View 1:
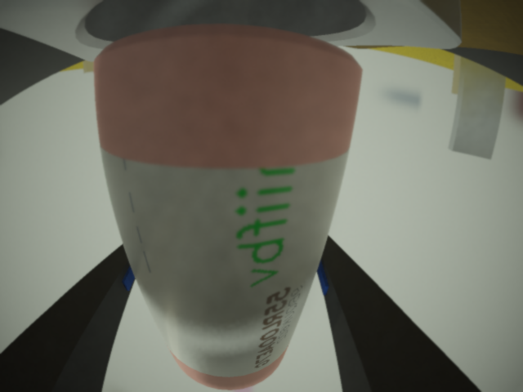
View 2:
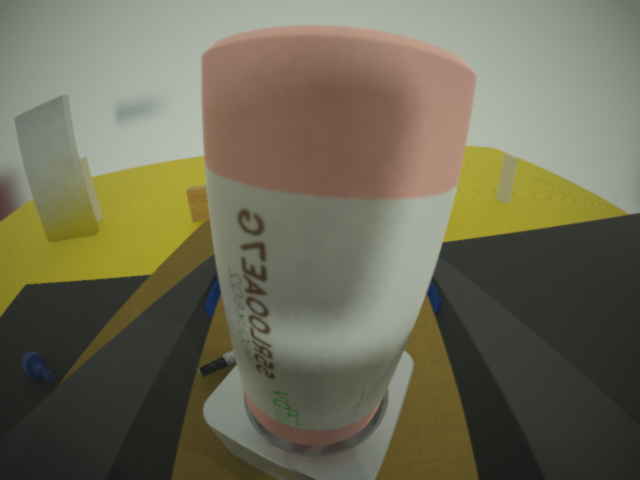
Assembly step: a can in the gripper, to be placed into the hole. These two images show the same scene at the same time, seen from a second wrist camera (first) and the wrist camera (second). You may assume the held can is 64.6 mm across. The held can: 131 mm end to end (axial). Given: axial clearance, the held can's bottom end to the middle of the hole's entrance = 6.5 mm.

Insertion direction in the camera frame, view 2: [0.02, 0.87, 0.50]
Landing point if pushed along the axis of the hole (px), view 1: [228, 26]
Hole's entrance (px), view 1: [225, 27]

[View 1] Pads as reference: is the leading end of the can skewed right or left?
Right
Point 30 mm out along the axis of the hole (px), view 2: [314, 353]
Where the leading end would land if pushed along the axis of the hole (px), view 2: [313, 391]
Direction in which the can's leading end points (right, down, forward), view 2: [-0.06, 0.87, 0.50]
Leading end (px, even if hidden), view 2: [313, 384]
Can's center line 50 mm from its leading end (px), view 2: [319, 311]
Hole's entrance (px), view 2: [315, 389]
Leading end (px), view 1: [229, 50]

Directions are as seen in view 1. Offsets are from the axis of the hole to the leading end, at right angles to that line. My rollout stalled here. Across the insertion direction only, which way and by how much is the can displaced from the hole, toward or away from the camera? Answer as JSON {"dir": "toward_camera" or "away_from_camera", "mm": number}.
{"dir": "toward_camera", "mm": 1.2}

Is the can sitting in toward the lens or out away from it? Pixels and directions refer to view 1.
in

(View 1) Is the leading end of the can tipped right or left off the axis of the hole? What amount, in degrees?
Right, 4 degrees

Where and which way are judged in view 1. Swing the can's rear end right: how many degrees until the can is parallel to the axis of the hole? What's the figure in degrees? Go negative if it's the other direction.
+4

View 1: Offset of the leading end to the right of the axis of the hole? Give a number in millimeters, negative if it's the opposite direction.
+0.9

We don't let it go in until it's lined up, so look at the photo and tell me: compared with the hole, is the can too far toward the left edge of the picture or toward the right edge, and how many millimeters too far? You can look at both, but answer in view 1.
Toward the right edge, 0.9 mm
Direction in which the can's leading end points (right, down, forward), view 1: [0.08, -0.88, -0.48]
